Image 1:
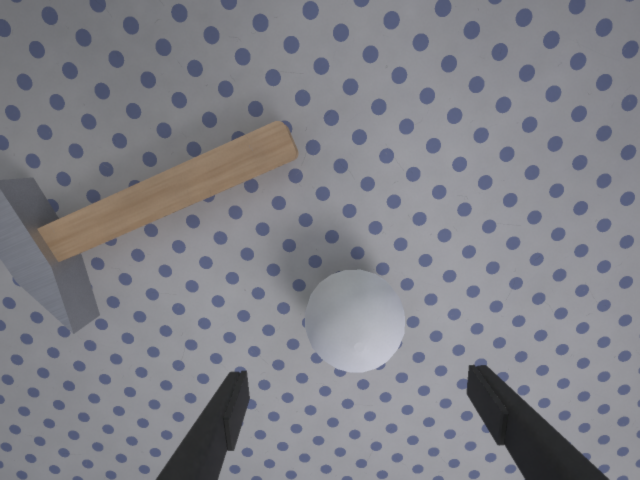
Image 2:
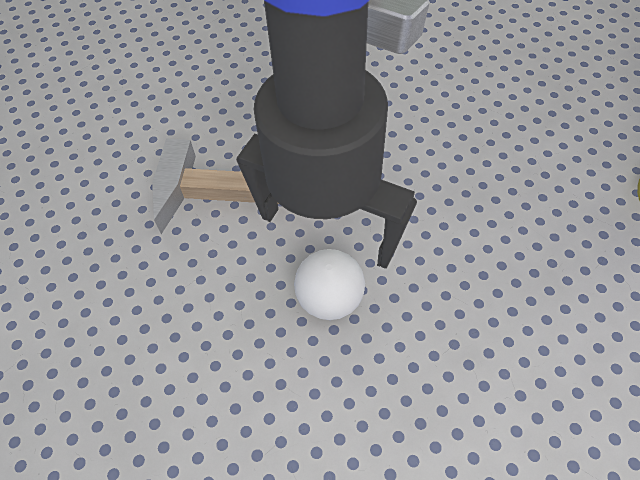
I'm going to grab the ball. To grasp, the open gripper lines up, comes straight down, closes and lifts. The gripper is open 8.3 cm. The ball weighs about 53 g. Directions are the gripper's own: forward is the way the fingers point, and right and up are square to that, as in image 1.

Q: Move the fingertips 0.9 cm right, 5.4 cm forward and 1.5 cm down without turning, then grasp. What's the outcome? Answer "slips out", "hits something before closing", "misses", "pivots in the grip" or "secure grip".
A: secure grip

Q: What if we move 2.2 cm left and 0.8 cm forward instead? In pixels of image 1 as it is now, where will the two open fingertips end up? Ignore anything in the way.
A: (198, 372) and (402, 367)

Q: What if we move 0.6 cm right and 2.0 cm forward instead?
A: (272, 353) and (461, 348)

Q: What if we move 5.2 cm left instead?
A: (113, 387) and (328, 382)

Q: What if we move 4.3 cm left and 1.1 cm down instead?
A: (142, 410) and (353, 405)
